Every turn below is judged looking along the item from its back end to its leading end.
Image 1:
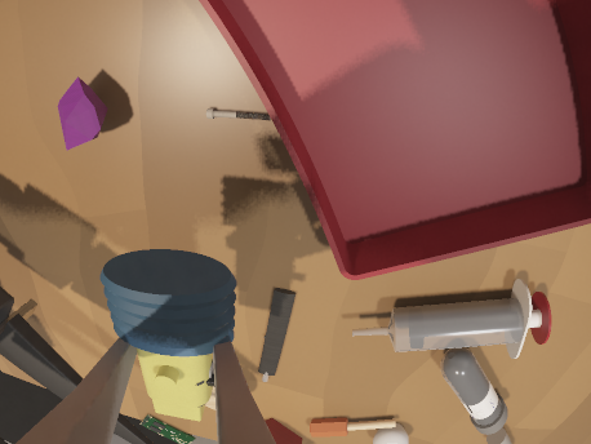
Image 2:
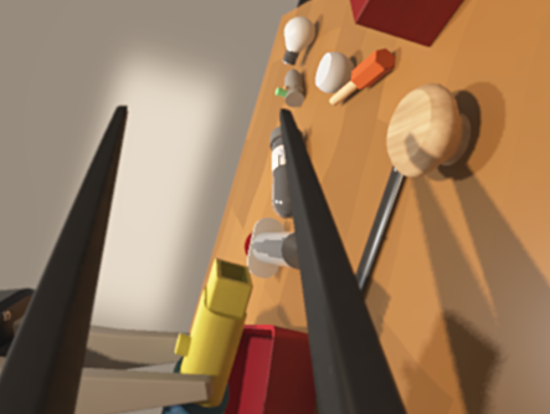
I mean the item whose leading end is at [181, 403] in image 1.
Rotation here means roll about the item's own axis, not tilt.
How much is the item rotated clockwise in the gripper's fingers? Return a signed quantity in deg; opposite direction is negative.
13
